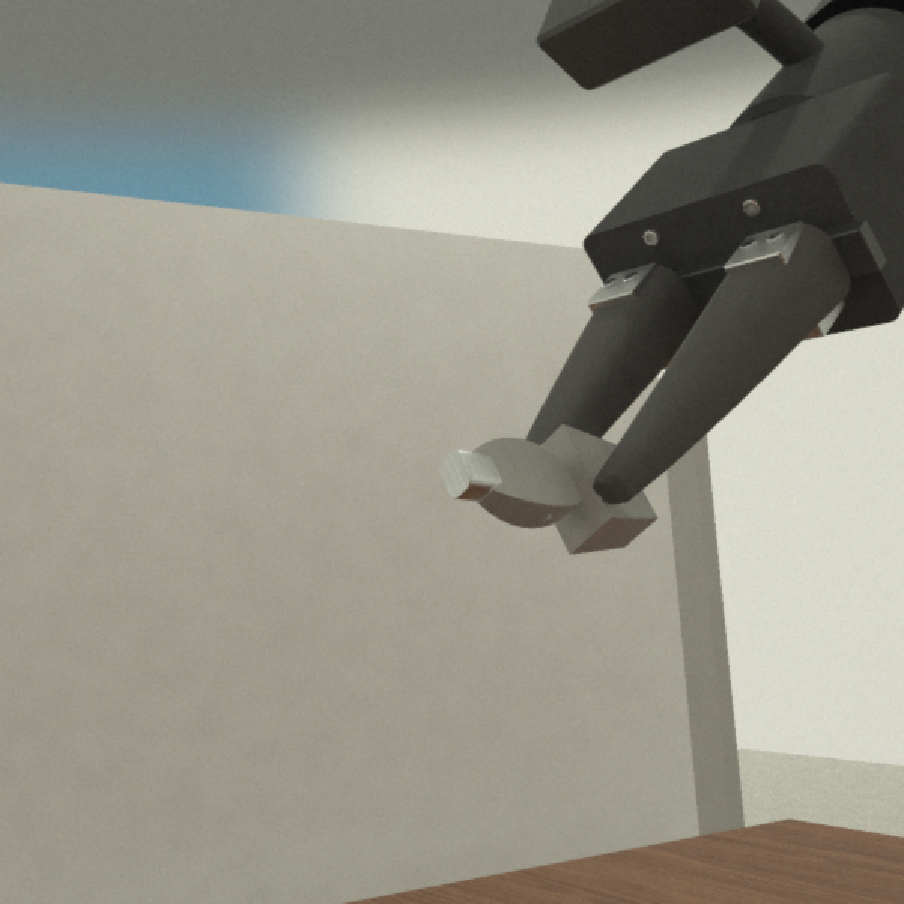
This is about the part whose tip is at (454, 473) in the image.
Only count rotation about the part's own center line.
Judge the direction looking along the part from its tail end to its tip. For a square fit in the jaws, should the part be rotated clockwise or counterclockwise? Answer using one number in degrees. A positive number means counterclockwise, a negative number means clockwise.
31
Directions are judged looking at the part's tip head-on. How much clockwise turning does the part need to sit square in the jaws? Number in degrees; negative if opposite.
31
